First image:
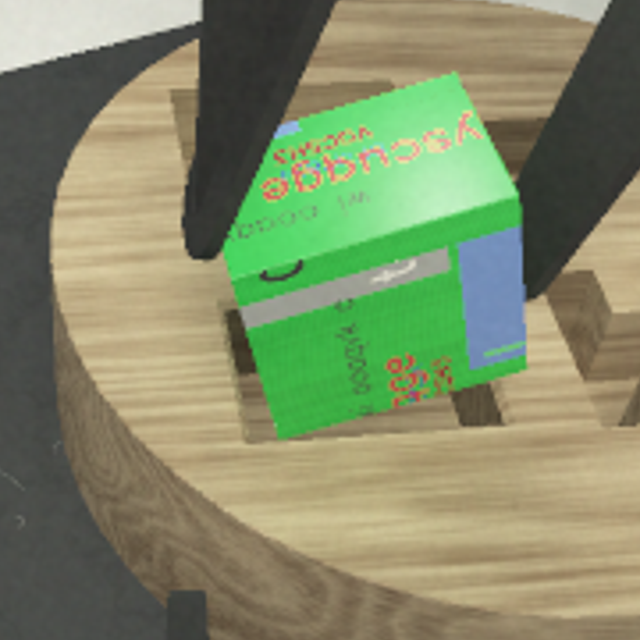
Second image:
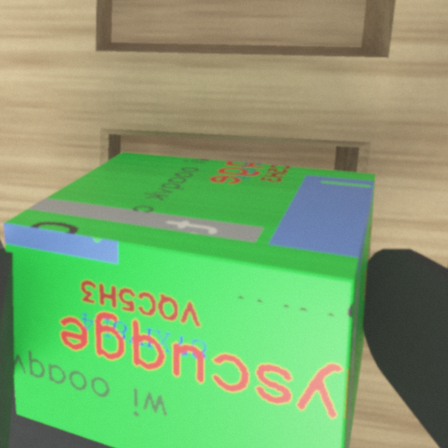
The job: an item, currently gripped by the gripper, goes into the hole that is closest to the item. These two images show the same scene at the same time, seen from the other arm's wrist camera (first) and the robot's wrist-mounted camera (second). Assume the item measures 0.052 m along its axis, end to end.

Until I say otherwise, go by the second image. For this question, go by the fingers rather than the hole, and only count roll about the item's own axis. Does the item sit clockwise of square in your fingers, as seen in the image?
No
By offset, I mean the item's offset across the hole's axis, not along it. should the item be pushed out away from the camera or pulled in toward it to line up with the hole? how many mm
pulled in toward the camera, 1.7 mm
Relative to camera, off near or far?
Far
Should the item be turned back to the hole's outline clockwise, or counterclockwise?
clockwise
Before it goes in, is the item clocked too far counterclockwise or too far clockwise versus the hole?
counterclockwise
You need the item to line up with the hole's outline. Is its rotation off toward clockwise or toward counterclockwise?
It's off toward counterclockwise.
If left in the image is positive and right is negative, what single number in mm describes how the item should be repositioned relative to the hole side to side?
+2.5 mm
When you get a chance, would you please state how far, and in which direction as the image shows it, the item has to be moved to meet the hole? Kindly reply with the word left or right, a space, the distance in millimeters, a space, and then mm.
left 2.5 mm
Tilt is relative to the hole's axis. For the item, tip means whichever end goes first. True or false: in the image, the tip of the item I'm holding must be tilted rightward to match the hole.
False
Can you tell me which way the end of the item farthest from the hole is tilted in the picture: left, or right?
Left
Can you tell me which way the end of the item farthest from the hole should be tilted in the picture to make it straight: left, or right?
Right
